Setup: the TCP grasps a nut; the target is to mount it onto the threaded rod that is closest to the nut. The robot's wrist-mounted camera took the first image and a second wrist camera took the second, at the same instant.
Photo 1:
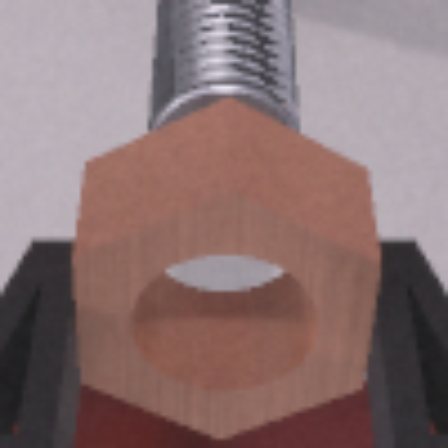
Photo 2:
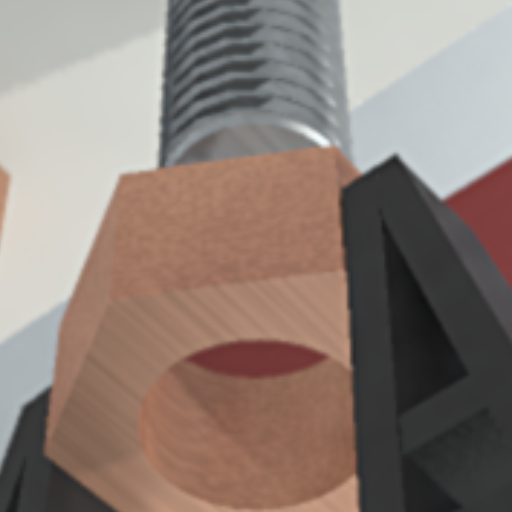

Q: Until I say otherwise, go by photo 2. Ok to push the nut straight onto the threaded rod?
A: Yes. It's lined up and straight, so guide it straight on.
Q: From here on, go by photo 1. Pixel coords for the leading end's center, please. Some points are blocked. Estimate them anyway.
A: (224, 227)
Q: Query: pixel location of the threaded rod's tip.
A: (224, 152)
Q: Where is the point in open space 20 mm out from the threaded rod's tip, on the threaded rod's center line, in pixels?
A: (224, 283)
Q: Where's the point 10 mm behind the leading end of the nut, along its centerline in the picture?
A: (224, 298)
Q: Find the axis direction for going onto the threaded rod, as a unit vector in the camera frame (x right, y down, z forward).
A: [0.00, -0.68, 0.73]
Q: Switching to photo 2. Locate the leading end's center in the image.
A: (256, 297)
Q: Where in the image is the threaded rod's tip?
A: (255, 200)
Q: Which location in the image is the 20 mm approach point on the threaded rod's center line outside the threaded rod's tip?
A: (257, 373)
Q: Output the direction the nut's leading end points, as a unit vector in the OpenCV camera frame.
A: [0.00, -0.68, 0.73]
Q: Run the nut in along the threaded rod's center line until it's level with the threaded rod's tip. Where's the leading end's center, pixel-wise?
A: (254, 199)
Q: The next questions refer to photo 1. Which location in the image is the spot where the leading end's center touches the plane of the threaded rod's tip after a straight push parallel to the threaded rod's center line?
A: (224, 152)
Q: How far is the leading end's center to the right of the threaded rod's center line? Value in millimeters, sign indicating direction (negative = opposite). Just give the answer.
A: 0
